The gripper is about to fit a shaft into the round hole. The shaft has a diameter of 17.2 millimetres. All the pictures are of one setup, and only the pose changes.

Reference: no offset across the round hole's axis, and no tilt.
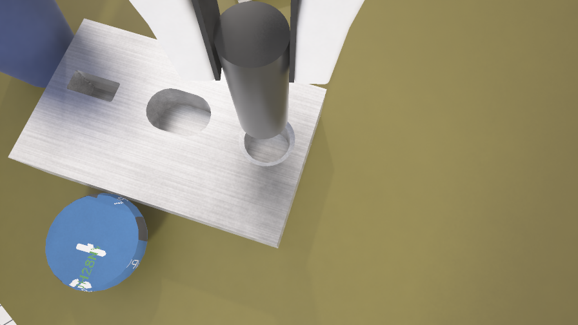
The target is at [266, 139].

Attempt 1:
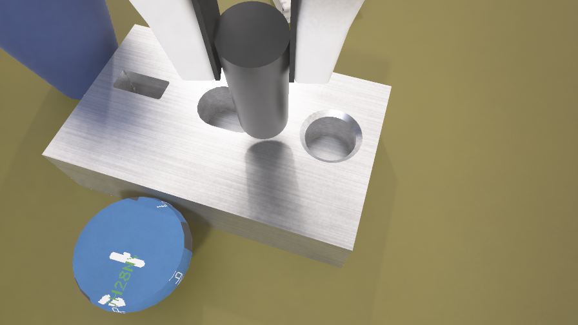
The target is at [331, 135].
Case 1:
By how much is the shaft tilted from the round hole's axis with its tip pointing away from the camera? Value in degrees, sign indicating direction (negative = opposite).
12

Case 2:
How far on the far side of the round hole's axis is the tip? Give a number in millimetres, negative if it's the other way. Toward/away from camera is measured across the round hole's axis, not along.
0.5

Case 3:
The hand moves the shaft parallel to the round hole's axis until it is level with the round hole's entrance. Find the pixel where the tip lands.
[265, 130]

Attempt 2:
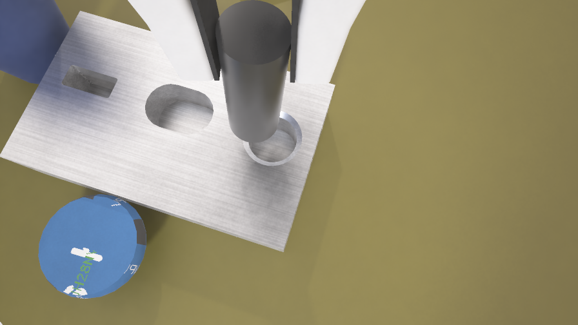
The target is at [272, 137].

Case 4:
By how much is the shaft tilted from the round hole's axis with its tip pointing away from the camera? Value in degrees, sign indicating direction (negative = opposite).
-2

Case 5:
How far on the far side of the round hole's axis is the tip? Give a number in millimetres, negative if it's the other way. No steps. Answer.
1.4

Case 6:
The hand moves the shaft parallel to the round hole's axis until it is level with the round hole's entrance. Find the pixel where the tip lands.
[257, 136]

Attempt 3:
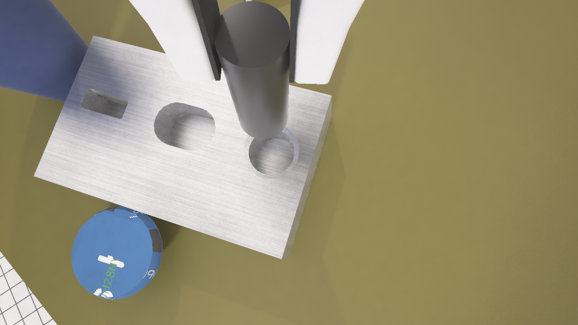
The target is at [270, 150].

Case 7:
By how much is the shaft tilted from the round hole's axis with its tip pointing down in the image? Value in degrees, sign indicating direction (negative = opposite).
4

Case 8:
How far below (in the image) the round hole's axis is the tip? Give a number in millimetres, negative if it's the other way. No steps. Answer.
-7.0

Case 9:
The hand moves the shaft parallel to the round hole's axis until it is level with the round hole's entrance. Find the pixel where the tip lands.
[273, 134]

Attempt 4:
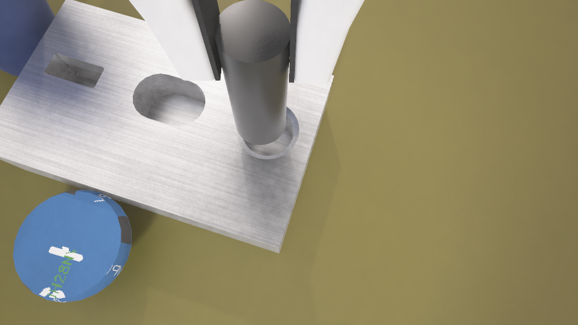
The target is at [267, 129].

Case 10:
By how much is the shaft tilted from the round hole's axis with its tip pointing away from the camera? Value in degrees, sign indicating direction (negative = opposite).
-2

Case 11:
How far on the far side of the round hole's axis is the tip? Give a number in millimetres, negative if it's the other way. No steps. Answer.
-0.5

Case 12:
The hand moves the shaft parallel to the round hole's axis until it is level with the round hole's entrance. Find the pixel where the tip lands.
[261, 131]

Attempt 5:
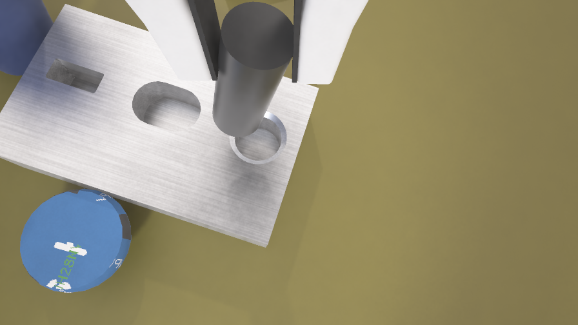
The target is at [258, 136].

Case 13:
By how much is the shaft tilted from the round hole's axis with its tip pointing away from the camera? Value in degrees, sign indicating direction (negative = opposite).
1

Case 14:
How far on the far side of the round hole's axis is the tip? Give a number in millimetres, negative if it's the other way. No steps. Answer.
0.9

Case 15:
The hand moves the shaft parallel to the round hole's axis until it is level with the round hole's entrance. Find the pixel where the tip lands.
[240, 135]
